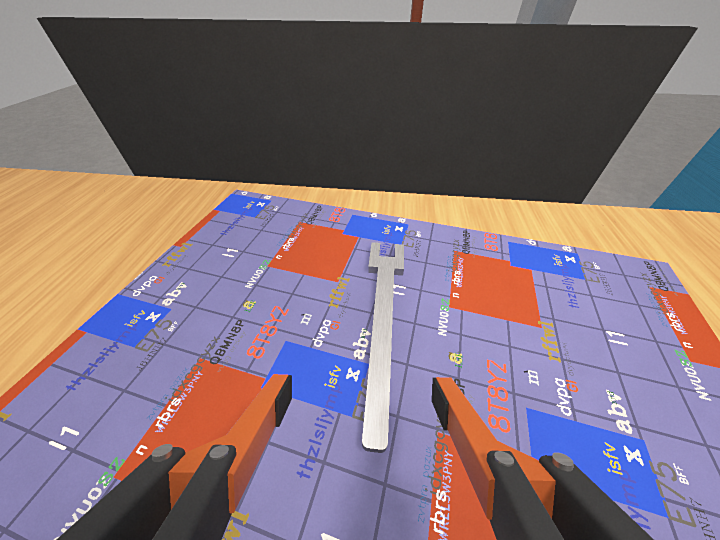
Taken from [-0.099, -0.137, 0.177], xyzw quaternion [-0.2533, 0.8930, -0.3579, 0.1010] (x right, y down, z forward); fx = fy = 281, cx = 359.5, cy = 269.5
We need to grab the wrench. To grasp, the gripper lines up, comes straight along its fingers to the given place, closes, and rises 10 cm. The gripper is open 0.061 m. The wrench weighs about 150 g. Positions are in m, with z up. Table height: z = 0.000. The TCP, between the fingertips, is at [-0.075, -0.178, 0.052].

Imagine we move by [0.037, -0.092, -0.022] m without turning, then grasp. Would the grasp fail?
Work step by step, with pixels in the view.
Open fingertips: [342, 263] and [425, 264]
Their height above the table: 0.030 m
Way in: clear.
Between the pads: nothing. They close 0.024 m to the side of it.
Answer: Yes

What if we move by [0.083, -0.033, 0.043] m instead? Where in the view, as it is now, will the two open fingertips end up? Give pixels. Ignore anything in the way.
[194, 209] and [315, 210]

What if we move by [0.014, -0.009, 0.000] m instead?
[281, 354] and [410, 356]

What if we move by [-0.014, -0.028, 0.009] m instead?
[353, 342] and [488, 344]

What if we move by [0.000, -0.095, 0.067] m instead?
[403, 155] and [535, 156]

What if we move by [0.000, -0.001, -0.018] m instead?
[299, 399] and [425, 402]

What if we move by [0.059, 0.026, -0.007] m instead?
[163, 373] and [290, 376]

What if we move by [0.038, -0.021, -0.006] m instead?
[266, 320] and [378, 321]
